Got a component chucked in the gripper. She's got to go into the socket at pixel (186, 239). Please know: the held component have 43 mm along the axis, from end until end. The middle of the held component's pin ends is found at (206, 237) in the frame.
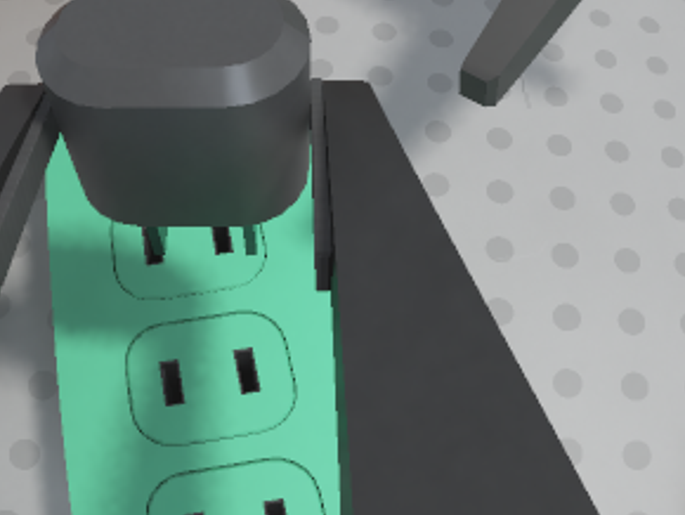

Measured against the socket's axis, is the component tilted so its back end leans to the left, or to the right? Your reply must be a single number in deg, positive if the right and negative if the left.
-1
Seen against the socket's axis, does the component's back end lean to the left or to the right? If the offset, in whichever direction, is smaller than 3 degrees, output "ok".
ok
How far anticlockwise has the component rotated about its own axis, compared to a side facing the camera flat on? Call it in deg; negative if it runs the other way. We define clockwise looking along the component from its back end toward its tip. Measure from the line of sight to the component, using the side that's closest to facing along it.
-13
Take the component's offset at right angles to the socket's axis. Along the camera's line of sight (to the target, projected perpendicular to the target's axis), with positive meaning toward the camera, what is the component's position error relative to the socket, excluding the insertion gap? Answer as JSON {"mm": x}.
{"mm": 17}
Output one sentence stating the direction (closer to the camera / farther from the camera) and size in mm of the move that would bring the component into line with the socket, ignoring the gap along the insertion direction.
Move it 17 mm farther from the camera.
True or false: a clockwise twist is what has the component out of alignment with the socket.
True
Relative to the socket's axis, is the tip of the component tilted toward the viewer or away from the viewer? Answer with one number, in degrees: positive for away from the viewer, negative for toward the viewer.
-1
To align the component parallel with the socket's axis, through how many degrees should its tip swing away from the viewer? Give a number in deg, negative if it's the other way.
1
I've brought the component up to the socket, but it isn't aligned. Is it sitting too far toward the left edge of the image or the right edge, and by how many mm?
The right edge, 3 mm
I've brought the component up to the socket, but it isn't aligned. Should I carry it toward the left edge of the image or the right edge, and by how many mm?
The left edge, 3 mm
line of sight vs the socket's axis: 29 degrees
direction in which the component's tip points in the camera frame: [0.00, 0.65, 0.76]
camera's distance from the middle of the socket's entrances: 15.3 cm
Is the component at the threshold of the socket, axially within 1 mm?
no
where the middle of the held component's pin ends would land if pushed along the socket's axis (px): (220, 320)
